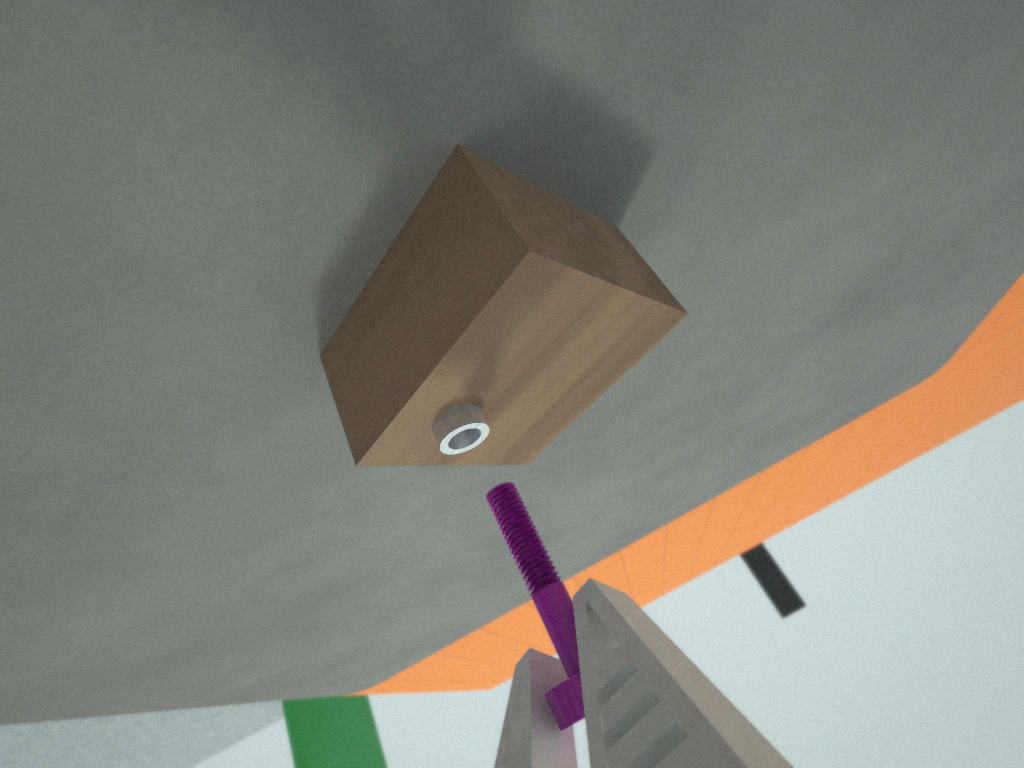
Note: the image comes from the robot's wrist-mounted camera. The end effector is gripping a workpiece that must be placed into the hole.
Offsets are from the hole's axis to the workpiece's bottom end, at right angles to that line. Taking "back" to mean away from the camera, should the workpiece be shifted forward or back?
forward
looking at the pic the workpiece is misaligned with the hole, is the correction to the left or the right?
to the left
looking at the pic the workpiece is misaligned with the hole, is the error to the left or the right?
to the right
